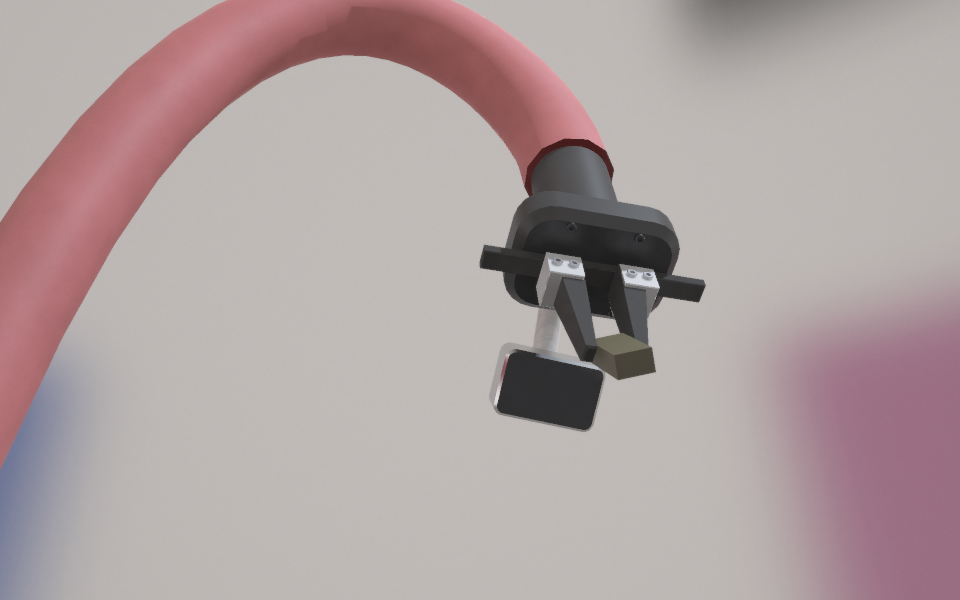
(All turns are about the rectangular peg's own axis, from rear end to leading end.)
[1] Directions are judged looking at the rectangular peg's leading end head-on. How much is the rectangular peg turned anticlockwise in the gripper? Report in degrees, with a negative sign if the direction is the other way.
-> 20
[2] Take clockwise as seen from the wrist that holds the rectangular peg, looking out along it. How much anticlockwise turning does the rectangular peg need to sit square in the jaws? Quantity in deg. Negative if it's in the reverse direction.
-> 20
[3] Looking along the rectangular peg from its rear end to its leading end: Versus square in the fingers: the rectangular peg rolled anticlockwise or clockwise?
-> clockwise
